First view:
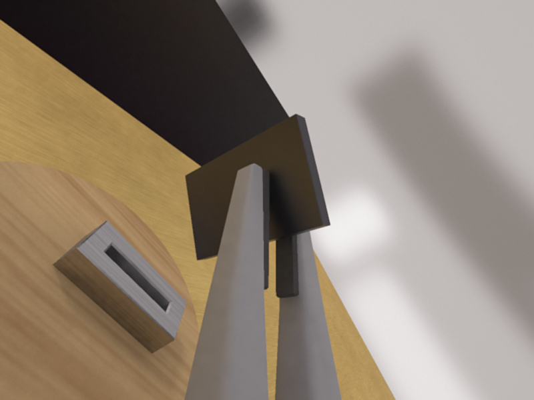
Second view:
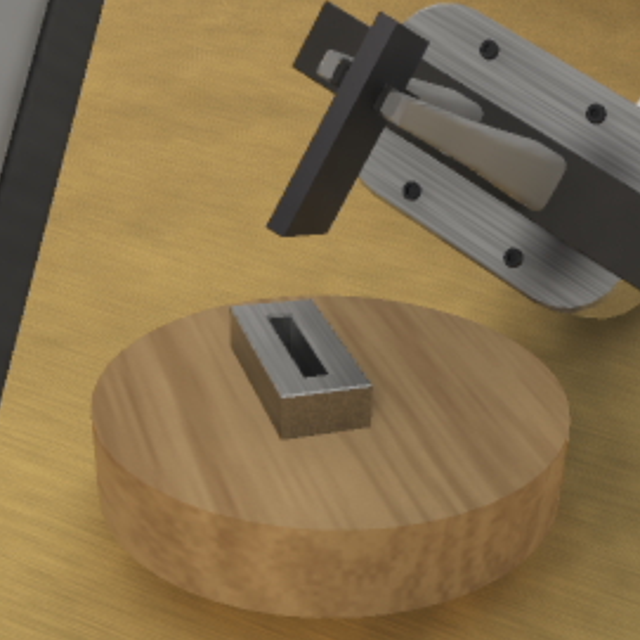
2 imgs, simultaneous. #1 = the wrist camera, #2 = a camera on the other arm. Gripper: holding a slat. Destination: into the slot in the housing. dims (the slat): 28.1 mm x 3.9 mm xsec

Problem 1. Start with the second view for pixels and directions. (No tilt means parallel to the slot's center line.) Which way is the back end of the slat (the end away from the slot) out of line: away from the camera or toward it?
Away from the camera
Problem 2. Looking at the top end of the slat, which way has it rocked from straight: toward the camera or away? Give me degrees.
Away from the camera, 10°
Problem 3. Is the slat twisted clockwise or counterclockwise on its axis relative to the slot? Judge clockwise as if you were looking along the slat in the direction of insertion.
Clockwise
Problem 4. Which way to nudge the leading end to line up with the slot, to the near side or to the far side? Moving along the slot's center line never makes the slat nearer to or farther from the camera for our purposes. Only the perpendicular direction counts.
Far side
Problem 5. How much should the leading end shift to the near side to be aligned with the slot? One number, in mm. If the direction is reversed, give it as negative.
-7
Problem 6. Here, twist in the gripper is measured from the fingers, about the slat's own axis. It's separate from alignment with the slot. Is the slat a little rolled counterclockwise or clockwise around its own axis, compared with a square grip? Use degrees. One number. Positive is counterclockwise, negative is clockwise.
17
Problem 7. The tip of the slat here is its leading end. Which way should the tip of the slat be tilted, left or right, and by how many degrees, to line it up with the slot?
Right, 26 degrees
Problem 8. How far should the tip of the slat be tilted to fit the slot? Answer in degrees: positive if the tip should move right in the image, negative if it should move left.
+26°
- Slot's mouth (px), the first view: (140, 278)
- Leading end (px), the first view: (195, 217)
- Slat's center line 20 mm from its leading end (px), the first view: (238, 199)
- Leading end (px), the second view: (297, 231)
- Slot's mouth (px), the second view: (297, 343)
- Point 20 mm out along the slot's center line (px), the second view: (298, 259)
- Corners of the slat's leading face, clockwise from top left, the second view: (265, 227), (311, 224), (326, 234), (282, 238)
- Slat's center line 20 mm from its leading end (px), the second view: (344, 144)
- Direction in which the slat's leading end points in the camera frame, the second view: [-0.51, 0.84, 0.19]
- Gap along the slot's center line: 29 mm
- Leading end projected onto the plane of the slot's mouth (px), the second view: (296, 358)
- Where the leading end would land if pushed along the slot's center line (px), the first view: (129, 261)
